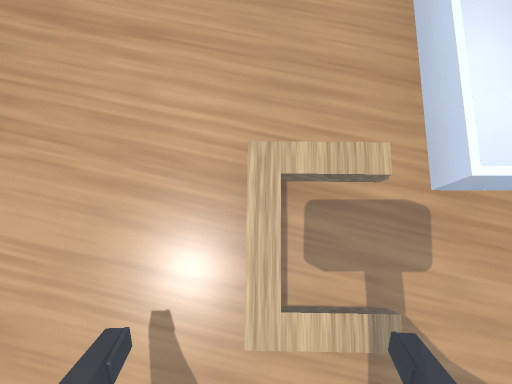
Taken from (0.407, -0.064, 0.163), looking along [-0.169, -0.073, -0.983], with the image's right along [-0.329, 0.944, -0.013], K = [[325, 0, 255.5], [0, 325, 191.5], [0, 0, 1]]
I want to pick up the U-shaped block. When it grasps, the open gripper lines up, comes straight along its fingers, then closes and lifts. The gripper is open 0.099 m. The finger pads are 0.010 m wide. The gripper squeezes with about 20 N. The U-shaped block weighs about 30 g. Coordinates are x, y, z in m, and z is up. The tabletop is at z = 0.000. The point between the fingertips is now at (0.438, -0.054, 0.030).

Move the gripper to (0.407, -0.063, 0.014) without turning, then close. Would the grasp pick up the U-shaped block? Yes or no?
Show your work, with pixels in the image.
Open fingertips: (153, 251) and (373, 253)
Their height above the table: 0.014 m
Way in: clear.
The fingers overlap it by 0.006 m from their tips.
Width at the pads: 0.015 m
Once gripped, the pads press on it head-on.
Weight: about 30 g
Center of mass: (300, 241)
The pads can hold that.
Answer: Yes
